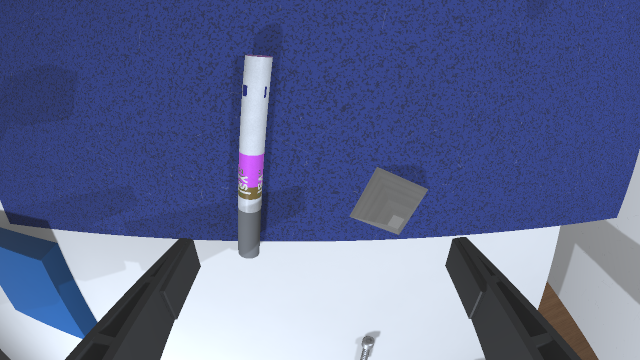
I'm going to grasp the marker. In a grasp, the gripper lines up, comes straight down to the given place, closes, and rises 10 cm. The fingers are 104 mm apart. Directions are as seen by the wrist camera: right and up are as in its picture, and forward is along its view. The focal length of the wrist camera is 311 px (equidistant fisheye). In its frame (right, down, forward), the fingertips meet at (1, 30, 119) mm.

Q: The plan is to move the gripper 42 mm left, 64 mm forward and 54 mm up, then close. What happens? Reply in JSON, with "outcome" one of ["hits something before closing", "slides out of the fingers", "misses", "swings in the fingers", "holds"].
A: {"outcome": "slides out of the fingers"}

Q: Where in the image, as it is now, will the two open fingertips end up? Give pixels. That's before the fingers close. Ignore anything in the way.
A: (175, 143) and (338, 139)

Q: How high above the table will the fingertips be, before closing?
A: 13 mm

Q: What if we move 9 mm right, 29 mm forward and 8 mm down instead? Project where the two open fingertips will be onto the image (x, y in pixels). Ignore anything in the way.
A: (235, 255) and (440, 252)
